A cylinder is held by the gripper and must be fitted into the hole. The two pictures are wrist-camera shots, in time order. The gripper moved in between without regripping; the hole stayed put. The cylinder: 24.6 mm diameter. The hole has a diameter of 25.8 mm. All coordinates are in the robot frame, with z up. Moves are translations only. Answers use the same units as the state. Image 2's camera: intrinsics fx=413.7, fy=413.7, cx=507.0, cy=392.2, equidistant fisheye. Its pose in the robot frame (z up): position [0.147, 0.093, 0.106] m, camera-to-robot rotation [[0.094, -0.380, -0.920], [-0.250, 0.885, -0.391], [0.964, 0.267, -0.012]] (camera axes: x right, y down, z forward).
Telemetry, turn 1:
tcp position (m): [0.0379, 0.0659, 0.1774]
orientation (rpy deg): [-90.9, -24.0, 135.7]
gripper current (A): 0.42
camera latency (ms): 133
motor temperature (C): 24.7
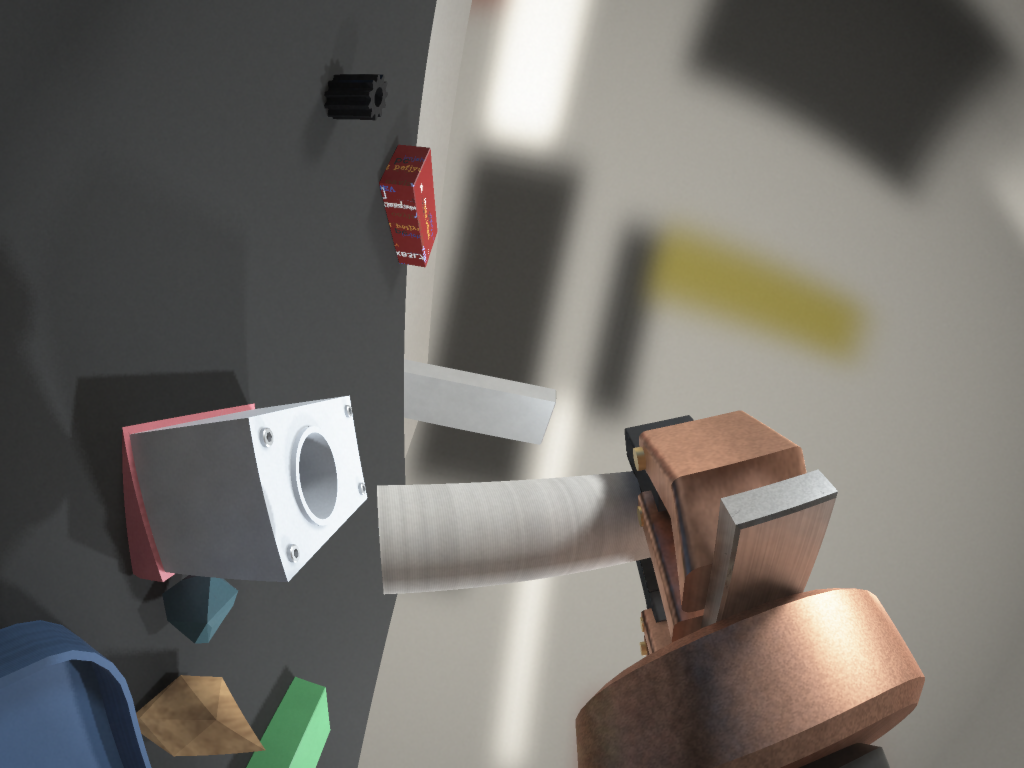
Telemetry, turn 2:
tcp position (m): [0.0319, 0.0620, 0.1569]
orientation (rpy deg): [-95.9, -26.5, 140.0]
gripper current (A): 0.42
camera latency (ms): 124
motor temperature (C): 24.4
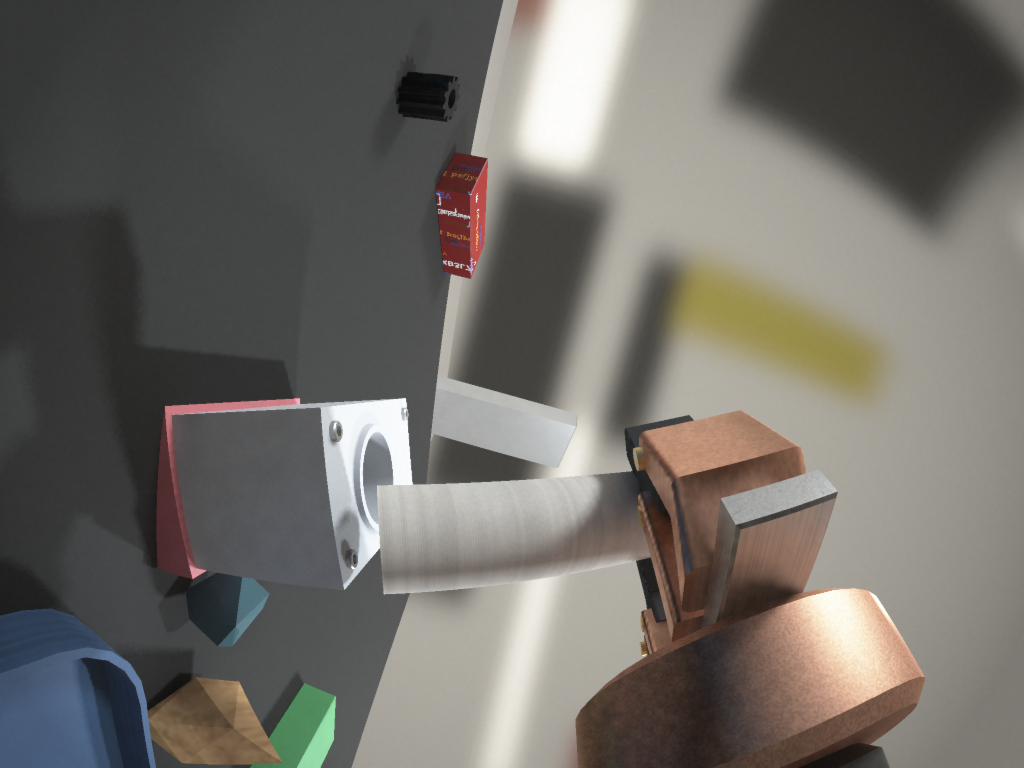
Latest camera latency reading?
124 ms
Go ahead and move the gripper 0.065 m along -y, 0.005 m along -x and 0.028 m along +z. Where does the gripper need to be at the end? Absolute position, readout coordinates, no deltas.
[0.0269, -0.0030, 0.1849]
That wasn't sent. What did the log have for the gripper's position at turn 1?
[0.0379, 0.0659, 0.1774]
